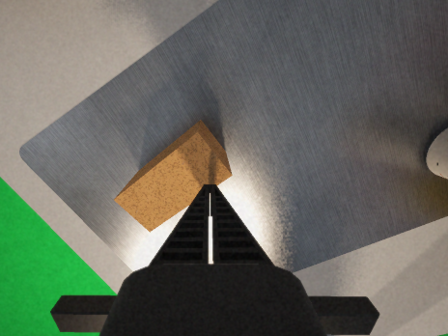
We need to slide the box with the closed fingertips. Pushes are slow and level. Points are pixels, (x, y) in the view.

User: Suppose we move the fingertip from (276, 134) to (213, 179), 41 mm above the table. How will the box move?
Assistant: It slides, and turns clockwise by about 15° (seen from above).
